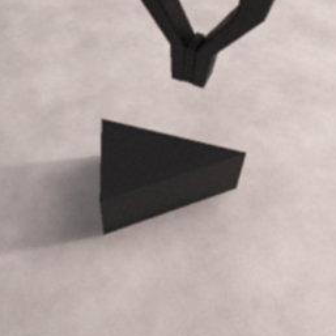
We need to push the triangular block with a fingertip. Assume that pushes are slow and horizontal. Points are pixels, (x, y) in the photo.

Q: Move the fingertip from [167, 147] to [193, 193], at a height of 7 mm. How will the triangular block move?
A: It slides, and turns clockwise by about 25° (seen from above).
